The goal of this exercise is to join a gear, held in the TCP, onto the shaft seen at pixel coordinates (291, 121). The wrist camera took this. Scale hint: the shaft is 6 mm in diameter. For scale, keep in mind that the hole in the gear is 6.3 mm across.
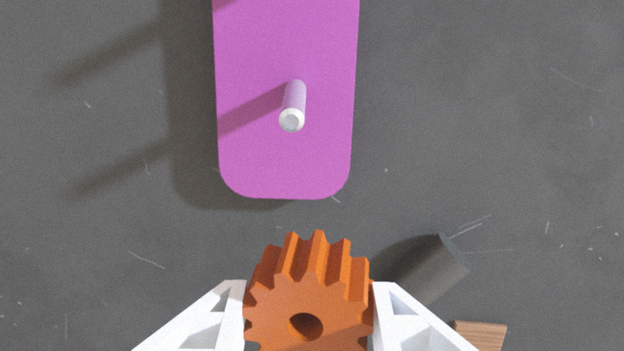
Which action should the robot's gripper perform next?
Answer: Tilt the gear's back end 6° right and 2° closer to the camera, pivoting on its leading end. Shift the gear 0.66 cm left and 2.14 cm closer to the camera. Then push it straight on.
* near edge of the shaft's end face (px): (291, 113)
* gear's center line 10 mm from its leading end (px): (307, 314)
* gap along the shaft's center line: 3.39 cm
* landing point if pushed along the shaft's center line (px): (314, 205)
